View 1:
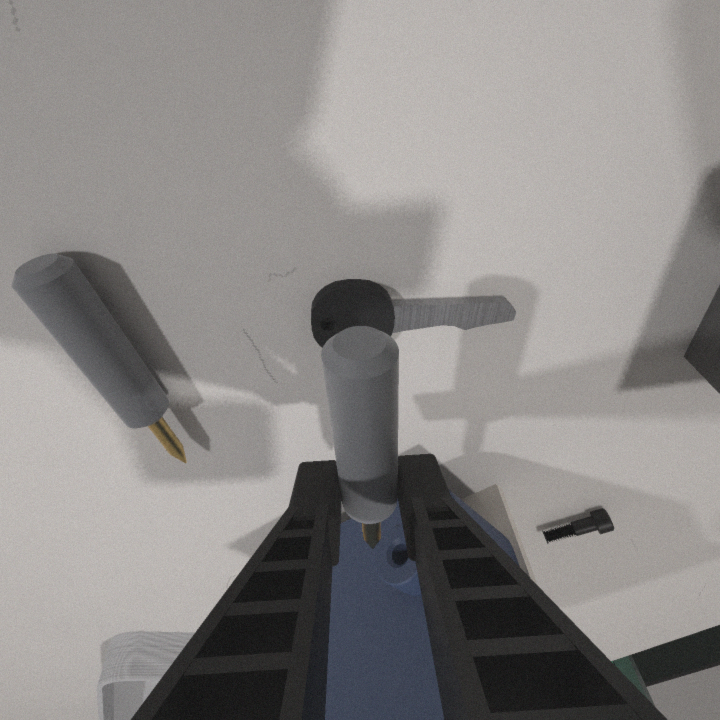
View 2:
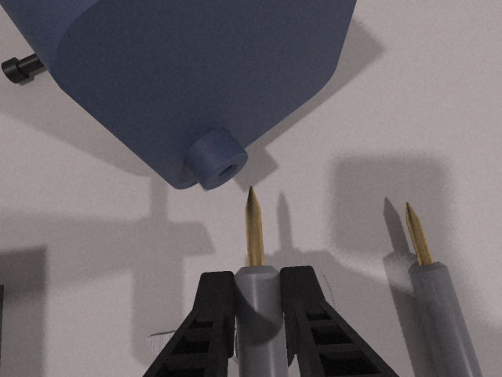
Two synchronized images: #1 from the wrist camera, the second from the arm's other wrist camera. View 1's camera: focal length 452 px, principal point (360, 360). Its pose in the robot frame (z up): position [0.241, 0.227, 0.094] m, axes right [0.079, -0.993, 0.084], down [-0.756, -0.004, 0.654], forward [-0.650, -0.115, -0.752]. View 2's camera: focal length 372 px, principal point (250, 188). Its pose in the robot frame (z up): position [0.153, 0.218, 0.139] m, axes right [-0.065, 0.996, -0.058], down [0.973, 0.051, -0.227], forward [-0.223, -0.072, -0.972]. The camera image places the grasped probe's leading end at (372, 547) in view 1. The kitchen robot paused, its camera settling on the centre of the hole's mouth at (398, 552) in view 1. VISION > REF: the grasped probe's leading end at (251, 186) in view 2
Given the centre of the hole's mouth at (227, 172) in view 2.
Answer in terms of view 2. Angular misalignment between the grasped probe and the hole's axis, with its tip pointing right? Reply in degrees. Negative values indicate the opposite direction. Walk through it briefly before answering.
Tip at (251, 186)
30 mm back along its center line: (258, 297)
If it were straight, that would be at (320, 272)
The difference has a component of 63.8 px left
At about 3.81 px/mm, that's 63.8 / 3.81 = 16.7 mm
Its back end leans asin(16.7 / 30) = 34° that way, so its tip points right
So: 34
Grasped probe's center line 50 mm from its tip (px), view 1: (364, 422)
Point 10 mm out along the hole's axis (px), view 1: (376, 539)
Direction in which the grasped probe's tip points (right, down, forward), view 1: [0.05, 0.74, 0.67]
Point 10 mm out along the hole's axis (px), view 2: (248, 199)
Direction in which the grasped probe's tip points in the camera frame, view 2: [-0.06, -0.97, 0.24]
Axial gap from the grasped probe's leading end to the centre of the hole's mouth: 7.5 mm
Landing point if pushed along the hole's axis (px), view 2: (235, 166)
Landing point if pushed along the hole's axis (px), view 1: (389, 557)
